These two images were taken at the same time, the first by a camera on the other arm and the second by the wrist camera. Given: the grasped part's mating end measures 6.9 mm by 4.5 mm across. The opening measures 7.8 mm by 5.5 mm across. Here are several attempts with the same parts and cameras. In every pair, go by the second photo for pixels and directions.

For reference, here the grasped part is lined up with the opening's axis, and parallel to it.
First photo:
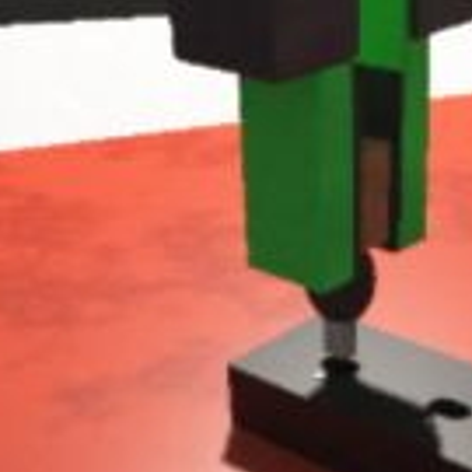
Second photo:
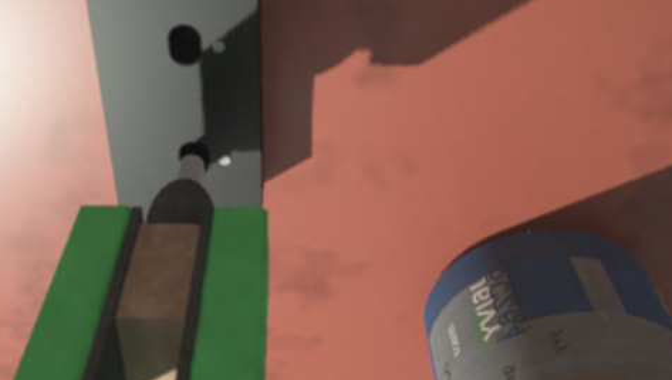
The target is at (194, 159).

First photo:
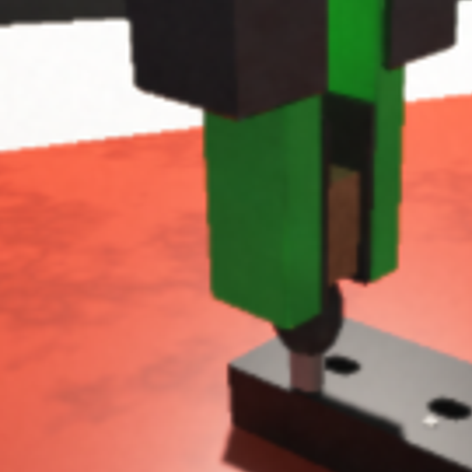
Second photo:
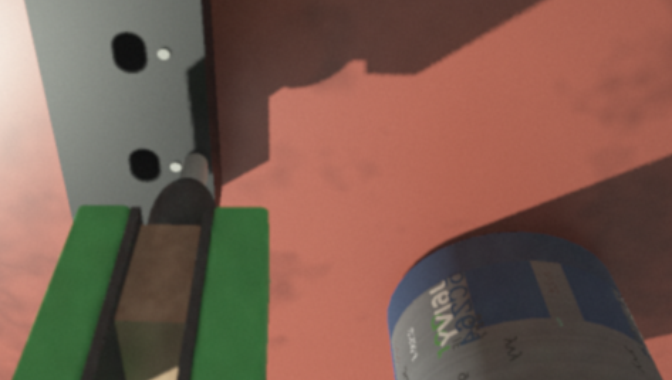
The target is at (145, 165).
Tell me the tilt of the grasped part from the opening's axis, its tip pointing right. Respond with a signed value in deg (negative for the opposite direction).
+1
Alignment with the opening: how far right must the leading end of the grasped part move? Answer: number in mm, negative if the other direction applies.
-9.3

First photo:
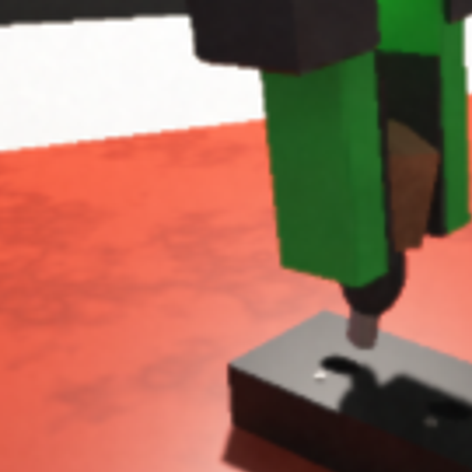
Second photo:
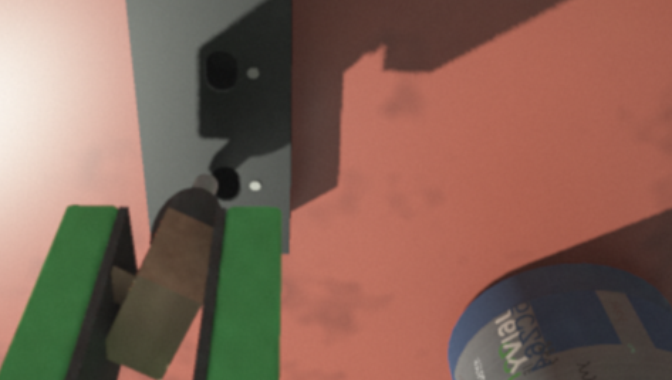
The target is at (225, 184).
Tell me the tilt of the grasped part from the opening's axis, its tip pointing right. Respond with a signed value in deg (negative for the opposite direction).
+4
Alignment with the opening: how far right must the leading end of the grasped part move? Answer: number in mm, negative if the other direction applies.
+4.0

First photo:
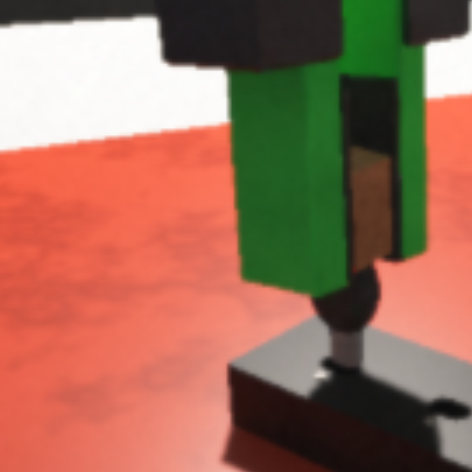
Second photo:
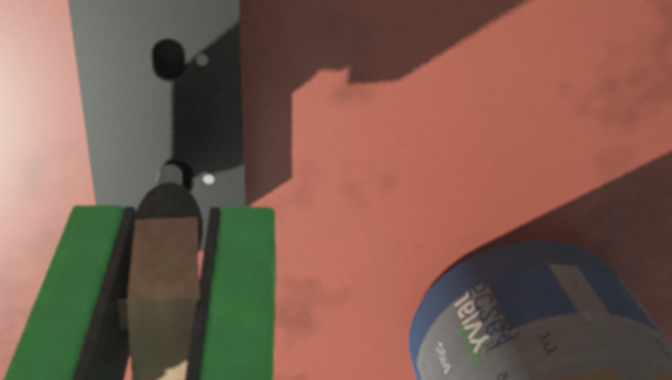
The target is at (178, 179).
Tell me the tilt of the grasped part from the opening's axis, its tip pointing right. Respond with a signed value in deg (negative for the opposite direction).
-3
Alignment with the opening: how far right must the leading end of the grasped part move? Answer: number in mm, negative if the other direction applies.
+1.5
